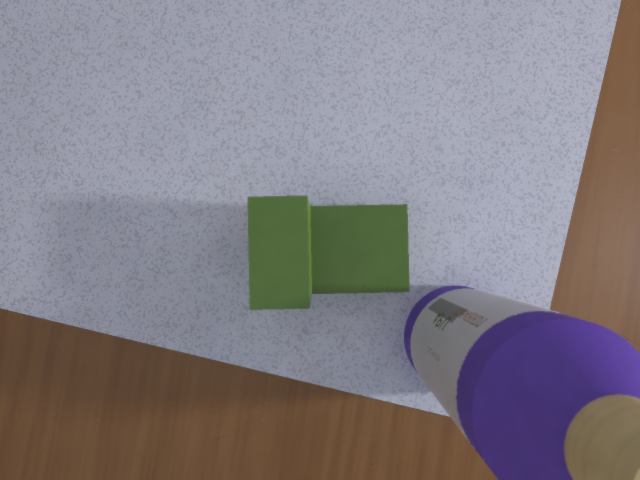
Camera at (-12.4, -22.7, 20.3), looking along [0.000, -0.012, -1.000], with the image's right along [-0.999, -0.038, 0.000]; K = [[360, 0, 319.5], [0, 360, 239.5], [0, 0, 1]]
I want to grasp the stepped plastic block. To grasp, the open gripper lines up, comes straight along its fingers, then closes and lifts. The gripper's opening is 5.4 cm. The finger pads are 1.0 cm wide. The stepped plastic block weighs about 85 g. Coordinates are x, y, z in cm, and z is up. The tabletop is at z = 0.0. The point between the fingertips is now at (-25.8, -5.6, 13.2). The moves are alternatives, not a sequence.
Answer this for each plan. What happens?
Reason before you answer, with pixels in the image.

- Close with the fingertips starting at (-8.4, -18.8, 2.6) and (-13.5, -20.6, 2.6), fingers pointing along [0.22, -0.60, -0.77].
Open fingertips: (235, 321) and (340, 287)
Their height above the table: 2.6 cm
Way in: clear.
The fingers overlap it by 0.5 cm from their tips.
They meet a corner or a slope.
That's too steep for friction to hold.
Answer: It slips out as the fingers close.

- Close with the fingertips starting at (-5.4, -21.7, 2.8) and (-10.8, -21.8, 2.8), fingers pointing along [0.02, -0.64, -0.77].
Open fingertips: (174, 260) and (286, 261)
Their height above the table: 2.8 cm
Way in: a finger hits the stepped plastic block at (280, 307).
Answer: A finger hits the stepped plastic block on the way in.

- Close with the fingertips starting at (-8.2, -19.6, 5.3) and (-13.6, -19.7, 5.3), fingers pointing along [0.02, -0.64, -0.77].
Open fingertips: (215, 316) and (346, 318)
Their height above the table: 5.3 cm
Way in: clear.
Between the pads: nothing. They close 0.1 cm short of it.
Answer: The fingers miss it, and close on air.

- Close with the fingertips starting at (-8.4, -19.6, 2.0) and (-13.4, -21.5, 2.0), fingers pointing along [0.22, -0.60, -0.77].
Open fingertips: (238, 302) and (339, 269)
Their height above the table: 2.0 cm
Way in: a finger hits the bottle at (486, 462).
Answer: A finger hits the bottle on the way in.

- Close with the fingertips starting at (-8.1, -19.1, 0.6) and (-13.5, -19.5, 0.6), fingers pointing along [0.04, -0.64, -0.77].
Open fingertips: (238, 307) and (337, 304)
Their height above the table: 0.6 cm
Way in: clear.
Between the pads: nothing. They close 0.5 cm to the side of it.
Answer: The fingers miss it, and close on air.
